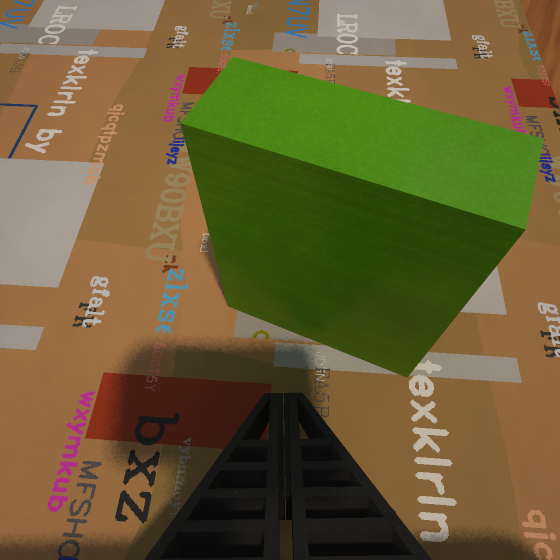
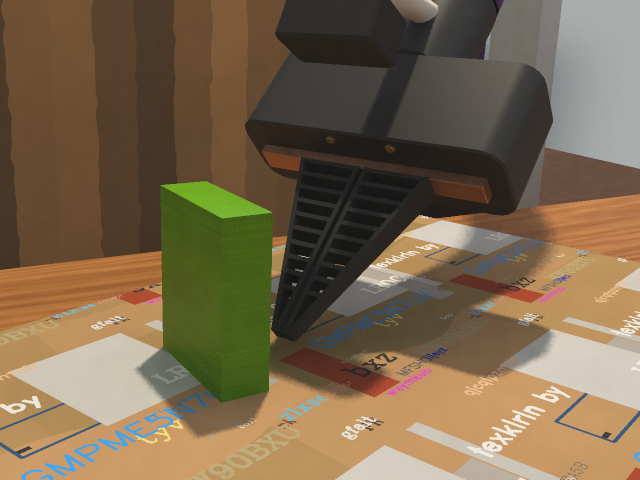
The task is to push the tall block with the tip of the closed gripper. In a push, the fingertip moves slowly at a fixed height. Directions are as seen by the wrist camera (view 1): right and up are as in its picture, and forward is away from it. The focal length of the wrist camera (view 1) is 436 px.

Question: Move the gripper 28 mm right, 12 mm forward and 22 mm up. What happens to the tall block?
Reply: It slides, and turns counterclockwise by about 25° (seen from above).
